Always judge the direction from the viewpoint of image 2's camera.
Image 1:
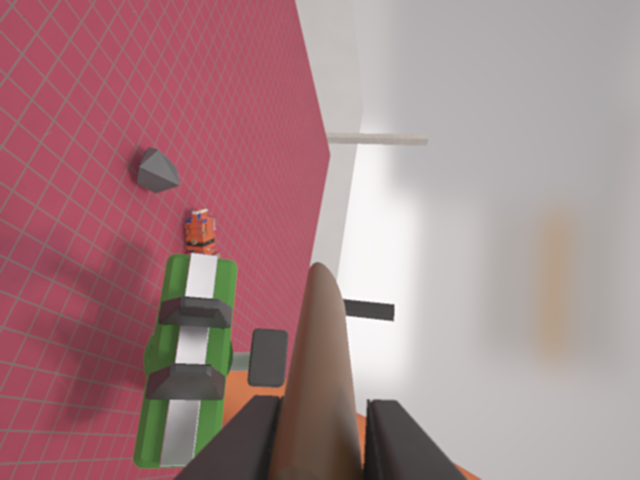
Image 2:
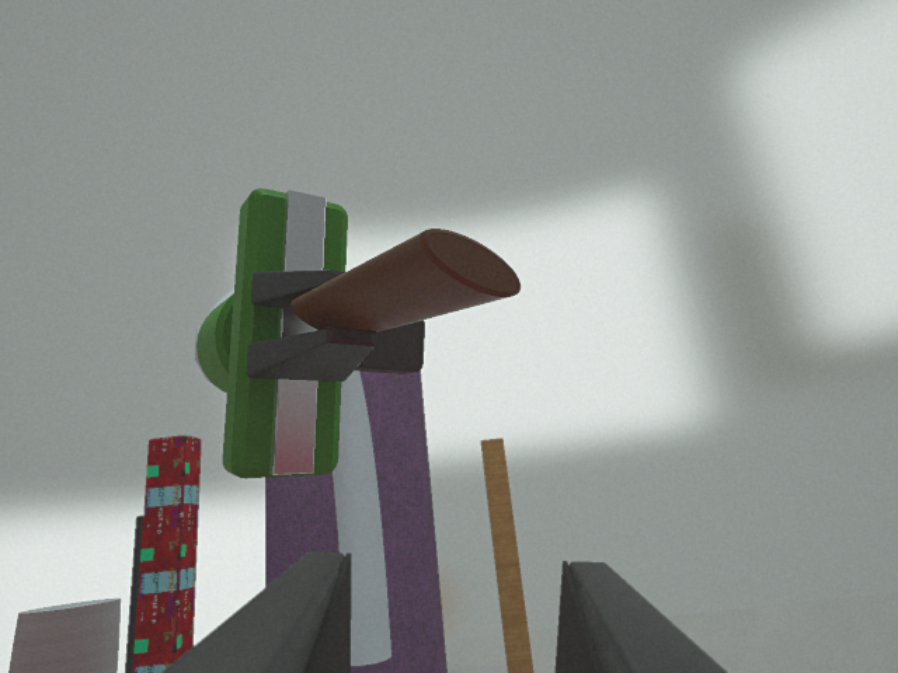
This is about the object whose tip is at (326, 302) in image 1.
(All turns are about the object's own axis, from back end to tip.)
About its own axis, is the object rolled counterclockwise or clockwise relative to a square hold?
Clockwise
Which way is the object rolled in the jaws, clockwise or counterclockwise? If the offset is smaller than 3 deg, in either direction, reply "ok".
Clockwise
